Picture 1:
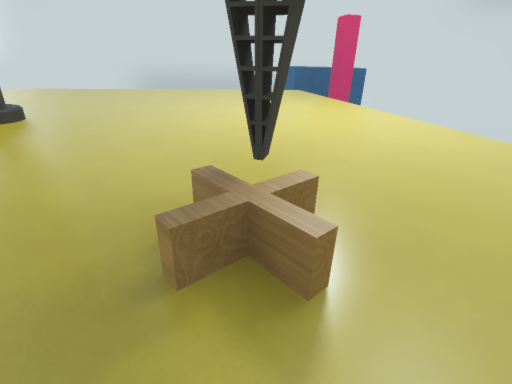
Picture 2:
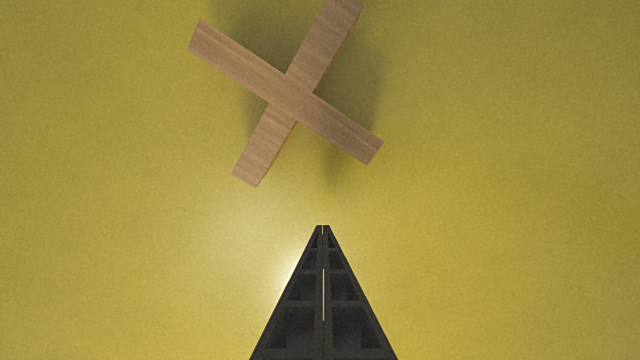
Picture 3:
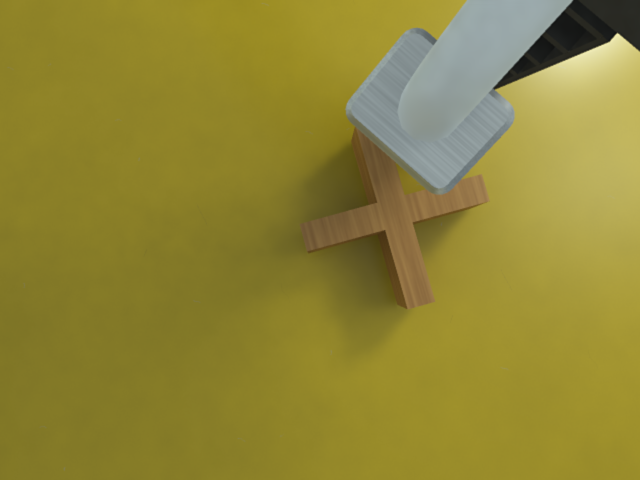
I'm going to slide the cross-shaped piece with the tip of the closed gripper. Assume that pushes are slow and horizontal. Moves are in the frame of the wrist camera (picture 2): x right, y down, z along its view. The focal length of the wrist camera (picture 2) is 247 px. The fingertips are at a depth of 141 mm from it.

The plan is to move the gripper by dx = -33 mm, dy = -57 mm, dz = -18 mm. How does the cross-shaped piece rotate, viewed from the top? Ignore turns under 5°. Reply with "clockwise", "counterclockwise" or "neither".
clockwise

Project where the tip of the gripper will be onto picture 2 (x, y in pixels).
(256, 134)

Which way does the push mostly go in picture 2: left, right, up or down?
up

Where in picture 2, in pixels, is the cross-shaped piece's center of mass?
(294, 98)

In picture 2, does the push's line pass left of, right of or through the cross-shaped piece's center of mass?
Left of it
